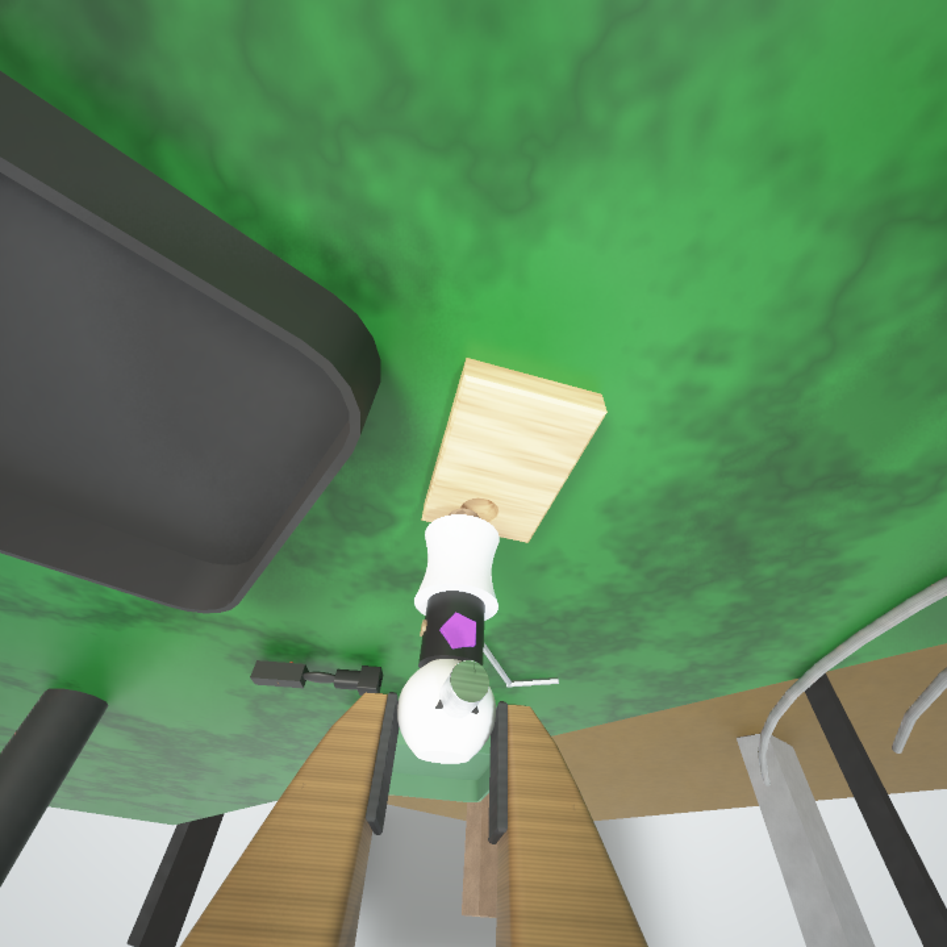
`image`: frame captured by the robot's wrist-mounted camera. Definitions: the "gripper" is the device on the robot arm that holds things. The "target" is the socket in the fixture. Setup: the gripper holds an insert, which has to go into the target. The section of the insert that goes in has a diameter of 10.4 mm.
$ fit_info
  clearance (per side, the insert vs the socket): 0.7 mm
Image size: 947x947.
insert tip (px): [463, 518]
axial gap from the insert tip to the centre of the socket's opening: 2.1 mm
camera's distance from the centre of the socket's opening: 13.8 cm
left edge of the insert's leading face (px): [448, 517]

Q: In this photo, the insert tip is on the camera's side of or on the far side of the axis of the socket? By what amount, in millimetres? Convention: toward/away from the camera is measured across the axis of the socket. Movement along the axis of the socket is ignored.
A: far side, 1.6 mm
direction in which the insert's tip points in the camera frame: [0.05, -0.71, 0.70]
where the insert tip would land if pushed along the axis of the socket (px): [464, 513]
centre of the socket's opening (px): [479, 511]

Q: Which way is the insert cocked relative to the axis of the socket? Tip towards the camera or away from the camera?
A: towards

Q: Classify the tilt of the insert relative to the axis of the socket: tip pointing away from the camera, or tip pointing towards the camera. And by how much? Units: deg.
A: towards, 2 degrees
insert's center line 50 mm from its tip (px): [449, 685]
